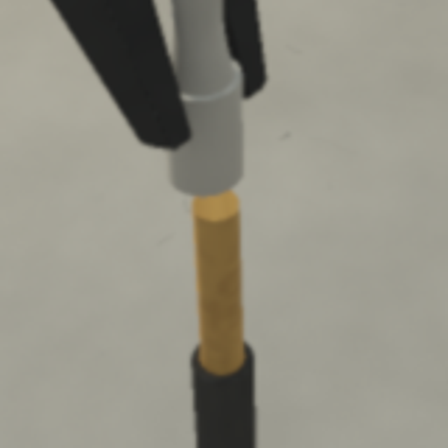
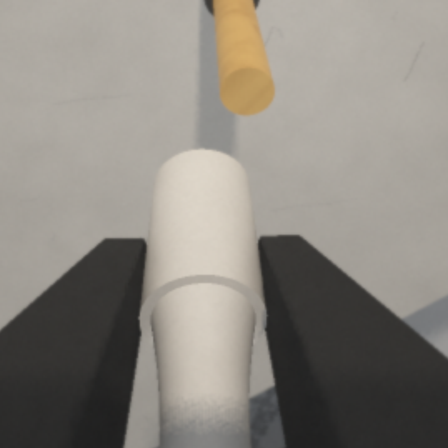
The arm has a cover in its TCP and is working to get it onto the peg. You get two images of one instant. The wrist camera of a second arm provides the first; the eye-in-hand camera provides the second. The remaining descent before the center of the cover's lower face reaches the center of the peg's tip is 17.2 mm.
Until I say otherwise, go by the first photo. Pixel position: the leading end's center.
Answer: (205, 171)

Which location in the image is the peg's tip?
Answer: (215, 203)

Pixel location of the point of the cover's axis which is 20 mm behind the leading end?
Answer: (201, 84)

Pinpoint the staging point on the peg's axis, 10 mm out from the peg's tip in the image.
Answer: (214, 165)

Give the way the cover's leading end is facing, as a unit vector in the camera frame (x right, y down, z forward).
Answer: [-0.03, 0.82, 0.57]

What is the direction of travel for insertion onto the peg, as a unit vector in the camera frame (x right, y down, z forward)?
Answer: [-0.03, 0.82, 0.57]

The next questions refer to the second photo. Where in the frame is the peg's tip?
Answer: (247, 92)

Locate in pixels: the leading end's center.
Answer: (201, 187)

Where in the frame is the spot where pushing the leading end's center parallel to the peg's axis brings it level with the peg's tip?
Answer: (200, 121)

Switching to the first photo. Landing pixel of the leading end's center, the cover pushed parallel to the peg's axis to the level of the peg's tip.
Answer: (208, 239)

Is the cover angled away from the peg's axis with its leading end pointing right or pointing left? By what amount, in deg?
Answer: 0°

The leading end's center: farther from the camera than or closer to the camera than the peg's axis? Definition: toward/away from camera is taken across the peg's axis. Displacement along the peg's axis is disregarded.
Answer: Closer

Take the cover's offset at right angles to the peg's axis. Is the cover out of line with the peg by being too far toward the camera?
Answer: Yes
